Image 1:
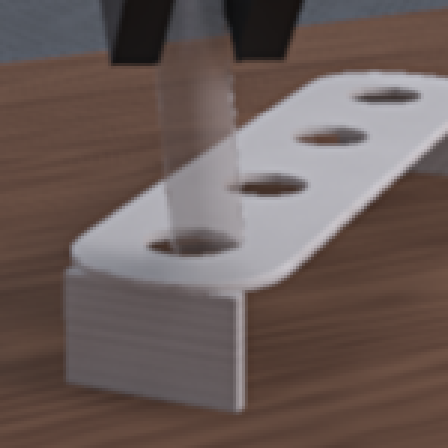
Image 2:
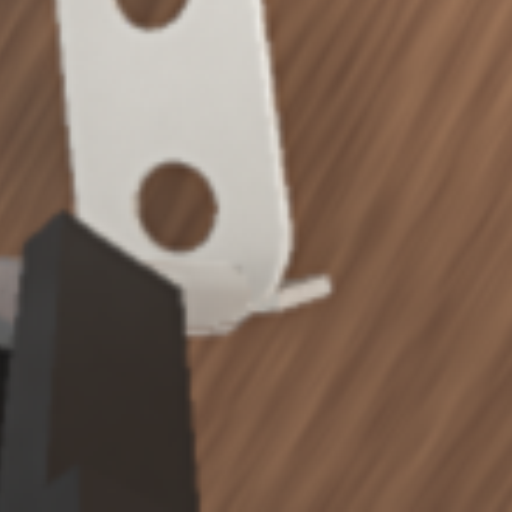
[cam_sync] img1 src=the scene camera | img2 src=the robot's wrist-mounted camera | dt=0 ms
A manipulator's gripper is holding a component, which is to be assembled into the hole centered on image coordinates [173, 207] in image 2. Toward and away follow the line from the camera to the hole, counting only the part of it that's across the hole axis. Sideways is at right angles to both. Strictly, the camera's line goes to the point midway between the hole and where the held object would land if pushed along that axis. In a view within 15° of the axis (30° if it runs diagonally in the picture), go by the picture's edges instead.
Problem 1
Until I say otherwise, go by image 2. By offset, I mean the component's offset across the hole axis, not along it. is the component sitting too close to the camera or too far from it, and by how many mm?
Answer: too close to the camera, 7 mm

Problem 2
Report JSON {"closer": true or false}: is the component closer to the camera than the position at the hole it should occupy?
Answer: {"closer": true}

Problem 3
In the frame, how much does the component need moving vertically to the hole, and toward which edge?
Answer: 16 mm, toward the top edge

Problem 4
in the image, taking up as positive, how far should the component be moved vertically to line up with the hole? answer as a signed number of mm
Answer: +16 mm

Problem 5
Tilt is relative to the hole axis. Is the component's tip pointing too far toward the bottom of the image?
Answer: Yes

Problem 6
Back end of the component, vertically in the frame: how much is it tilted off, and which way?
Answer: 6.7°, up

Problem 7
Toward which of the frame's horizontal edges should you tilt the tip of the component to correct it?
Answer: Toward the top edge

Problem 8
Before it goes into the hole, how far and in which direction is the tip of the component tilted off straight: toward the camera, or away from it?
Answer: 6.7° toward the camera

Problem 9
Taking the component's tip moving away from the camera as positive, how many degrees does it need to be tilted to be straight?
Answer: 6.7°
